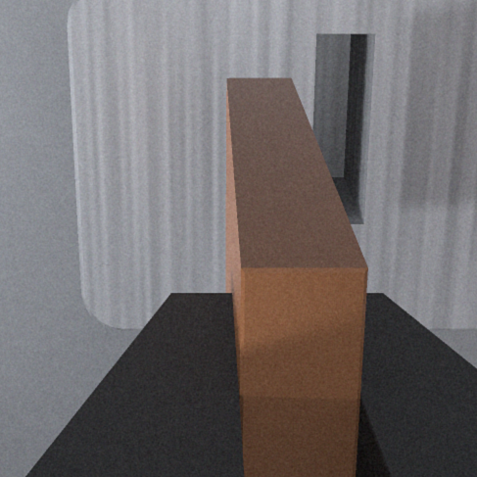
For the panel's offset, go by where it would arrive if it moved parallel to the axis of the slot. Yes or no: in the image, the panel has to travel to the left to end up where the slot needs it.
No

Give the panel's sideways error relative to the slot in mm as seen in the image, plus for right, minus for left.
-11 mm
